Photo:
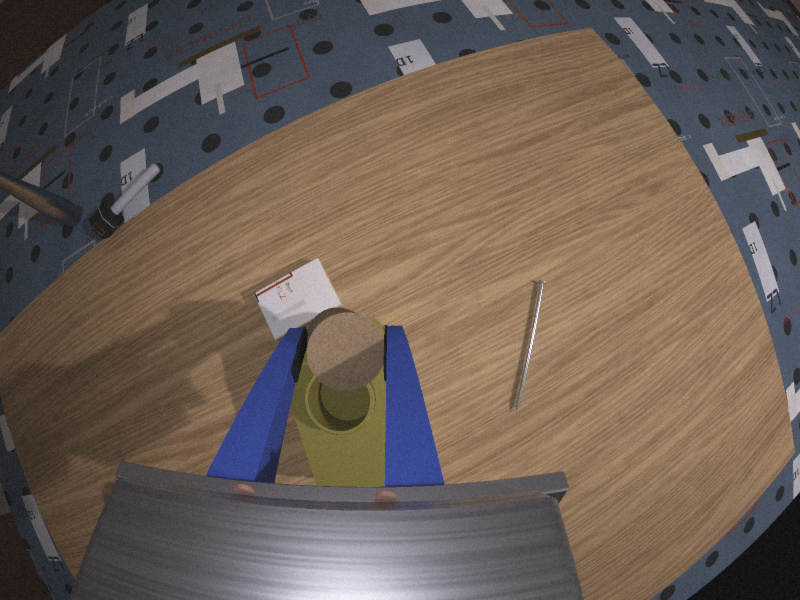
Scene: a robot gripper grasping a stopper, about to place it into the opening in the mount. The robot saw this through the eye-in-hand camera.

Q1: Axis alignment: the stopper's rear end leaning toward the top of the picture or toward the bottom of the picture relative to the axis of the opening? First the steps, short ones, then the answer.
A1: Leading end at (336, 337)
20 mm back along its center line: (343, 347)
If it were straight, that would be at (328, 335)
The difference has a component of 12.3 px toward the bottom of the picture
At about 2.63 px/mm, that's 12.3 / 2.63 = 4.7 mm
Its rear end leans asin(4.7 / 20) = 14° that way, so its leading end points toward the top of the picture
So: Down
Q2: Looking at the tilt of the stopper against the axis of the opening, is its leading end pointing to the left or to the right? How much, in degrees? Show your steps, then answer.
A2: Leading end at (336, 337)
20 mm back along its center line: (343, 347)
If it were straight, that would be at (328, 335)
The difference has a component of 15.4 px to the right
At about 2.58 px/mm, that's 15.4 / 2.58 = 6.0 mm
Its rear end leans asin(6.0 / 20) = 17° that way, so its leading end points to the left
So: Left, 17 degrees
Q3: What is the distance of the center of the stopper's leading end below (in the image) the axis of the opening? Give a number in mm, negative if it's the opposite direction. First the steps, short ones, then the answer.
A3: Leading end at (336, 337), opening at (338, 400)
Gap along the axis ≈ 6.7 mm
Pushed straight in, it lands at (339, 337)
Its miss has a component of 62.6 px toward the top of the picture
Scale that way ≈ 2.22 px/mm
Offset = 62.6 / 2.22 = 28.2 mm
So: -28.2
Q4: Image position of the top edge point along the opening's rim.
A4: (338, 369)
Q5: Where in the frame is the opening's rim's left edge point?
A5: (307, 399)
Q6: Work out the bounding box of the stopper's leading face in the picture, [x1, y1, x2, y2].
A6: [307, 307, 366, 366]
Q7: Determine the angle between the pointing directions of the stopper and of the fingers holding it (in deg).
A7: 31 degrees
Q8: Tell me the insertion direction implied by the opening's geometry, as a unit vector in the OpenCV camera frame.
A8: [0.00, 0.14, 0.99]
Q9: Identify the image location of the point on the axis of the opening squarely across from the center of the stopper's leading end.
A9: (336, 402)
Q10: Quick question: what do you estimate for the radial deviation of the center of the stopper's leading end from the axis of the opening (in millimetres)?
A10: 28.2 mm
